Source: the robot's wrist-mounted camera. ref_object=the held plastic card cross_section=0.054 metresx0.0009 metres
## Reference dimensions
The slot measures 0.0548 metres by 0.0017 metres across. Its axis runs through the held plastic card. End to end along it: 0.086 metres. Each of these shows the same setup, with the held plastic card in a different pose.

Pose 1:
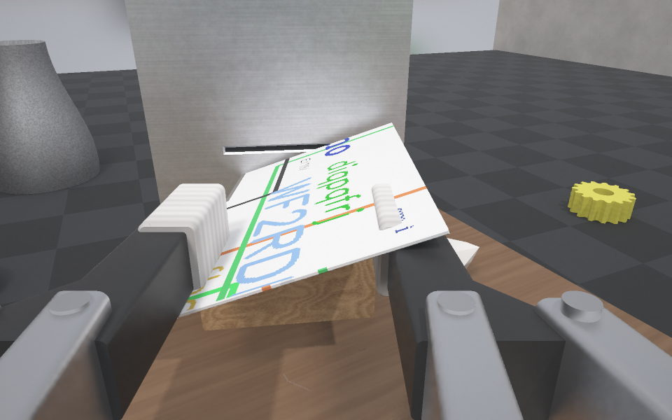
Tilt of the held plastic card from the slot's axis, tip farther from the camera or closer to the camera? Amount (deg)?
farther, 5°
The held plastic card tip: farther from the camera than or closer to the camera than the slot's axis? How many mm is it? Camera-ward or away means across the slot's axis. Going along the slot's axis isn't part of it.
farther, 0.7 mm
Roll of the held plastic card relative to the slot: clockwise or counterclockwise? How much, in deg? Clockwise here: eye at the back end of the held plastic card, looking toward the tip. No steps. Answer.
counterclockwise, 19°
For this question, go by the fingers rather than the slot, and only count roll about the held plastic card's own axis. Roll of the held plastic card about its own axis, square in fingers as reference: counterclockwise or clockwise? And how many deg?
counterclockwise, 19°
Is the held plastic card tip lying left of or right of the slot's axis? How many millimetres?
right, 2.9 mm
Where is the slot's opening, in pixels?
(306,147)

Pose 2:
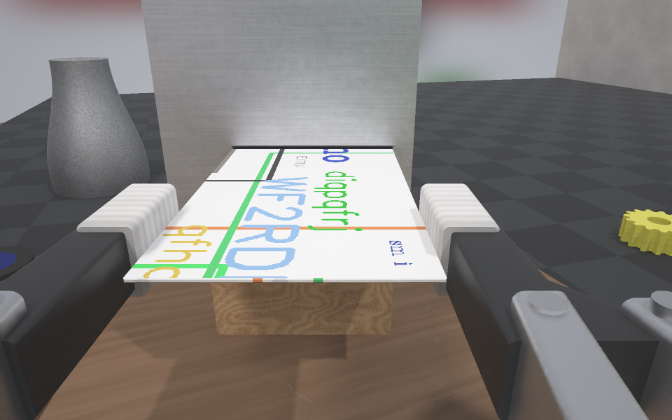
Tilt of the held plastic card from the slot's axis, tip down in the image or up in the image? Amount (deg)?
0°
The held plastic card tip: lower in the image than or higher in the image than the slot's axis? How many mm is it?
0.0 mm
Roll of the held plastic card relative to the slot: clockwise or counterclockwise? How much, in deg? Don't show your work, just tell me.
0°
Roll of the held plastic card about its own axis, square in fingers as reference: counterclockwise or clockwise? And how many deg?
0°
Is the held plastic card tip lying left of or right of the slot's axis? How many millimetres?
0.0 mm
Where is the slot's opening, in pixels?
(312,149)

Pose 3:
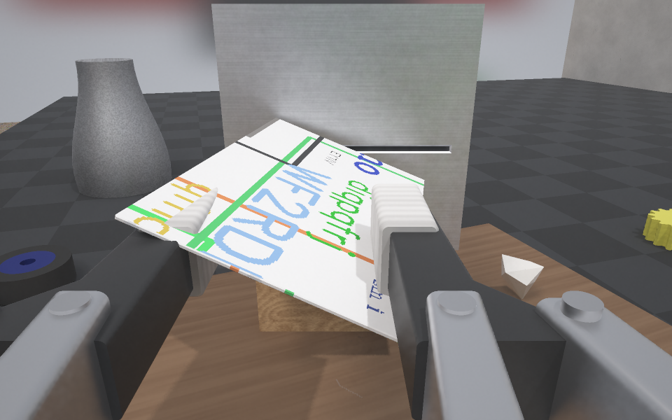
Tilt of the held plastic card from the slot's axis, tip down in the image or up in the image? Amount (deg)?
0°
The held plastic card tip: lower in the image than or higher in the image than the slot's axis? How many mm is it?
higher, 1.5 mm
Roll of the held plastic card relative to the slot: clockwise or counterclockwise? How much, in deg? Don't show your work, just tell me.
clockwise, 20°
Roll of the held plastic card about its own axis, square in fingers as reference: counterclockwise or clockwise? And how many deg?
clockwise, 20°
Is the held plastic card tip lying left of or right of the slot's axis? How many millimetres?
left, 7.8 mm
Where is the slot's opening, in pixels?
(371,149)

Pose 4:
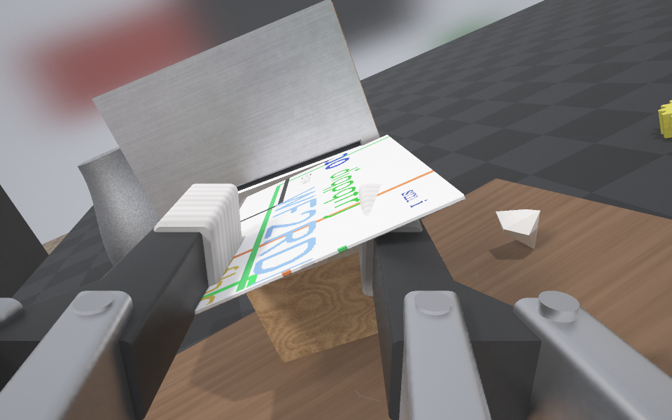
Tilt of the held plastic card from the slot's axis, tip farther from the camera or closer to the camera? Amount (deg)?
farther, 7°
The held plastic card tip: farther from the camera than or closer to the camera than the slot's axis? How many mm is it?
closer, 5.0 mm
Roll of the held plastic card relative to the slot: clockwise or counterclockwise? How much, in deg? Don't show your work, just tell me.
counterclockwise, 3°
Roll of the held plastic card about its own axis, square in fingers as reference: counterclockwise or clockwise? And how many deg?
counterclockwise, 24°
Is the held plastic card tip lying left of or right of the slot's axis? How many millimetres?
right, 8.9 mm
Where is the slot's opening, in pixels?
(287,170)

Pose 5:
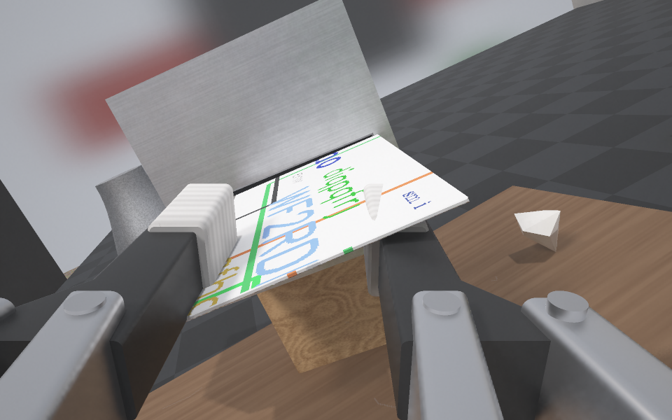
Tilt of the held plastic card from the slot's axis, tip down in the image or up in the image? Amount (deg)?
down, 3°
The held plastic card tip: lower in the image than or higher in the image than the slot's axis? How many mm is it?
higher, 1.0 mm
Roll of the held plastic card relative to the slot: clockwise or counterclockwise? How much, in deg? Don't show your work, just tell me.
0°
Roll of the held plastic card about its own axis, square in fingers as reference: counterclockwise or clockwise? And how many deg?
counterclockwise, 23°
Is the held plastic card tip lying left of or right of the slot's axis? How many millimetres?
right, 2.2 mm
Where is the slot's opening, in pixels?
(299,167)

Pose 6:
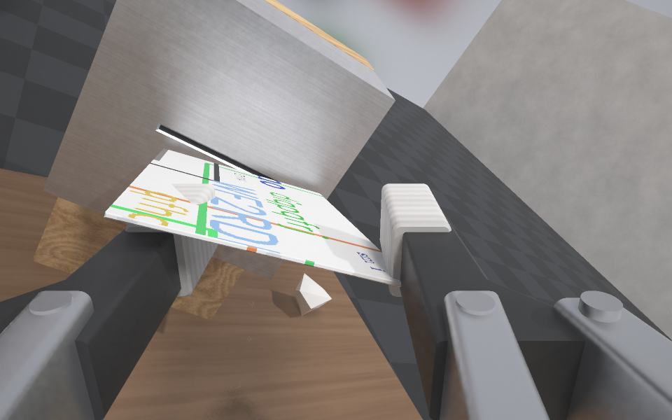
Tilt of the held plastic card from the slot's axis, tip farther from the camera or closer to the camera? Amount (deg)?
farther, 18°
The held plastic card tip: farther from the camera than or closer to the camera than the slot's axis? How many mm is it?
farther, 1.2 mm
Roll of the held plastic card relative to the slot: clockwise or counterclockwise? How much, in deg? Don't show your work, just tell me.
counterclockwise, 11°
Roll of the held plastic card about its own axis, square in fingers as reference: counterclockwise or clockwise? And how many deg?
clockwise, 19°
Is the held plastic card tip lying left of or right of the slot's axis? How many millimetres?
right, 2.9 mm
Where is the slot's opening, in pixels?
(237,165)

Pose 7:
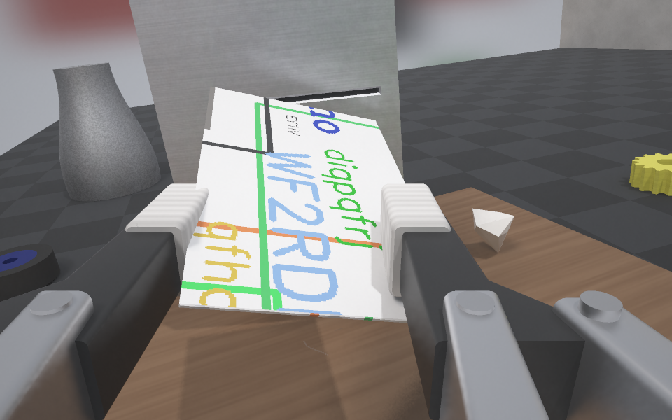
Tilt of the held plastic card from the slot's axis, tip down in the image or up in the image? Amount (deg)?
up, 16°
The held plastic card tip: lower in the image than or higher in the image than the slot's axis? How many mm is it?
0.0 mm
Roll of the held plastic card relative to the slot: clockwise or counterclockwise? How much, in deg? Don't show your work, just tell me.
clockwise, 21°
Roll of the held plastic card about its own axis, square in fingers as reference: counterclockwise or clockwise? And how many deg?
clockwise, 17°
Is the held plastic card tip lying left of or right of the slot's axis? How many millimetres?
0.0 mm
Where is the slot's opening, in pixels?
(300,98)
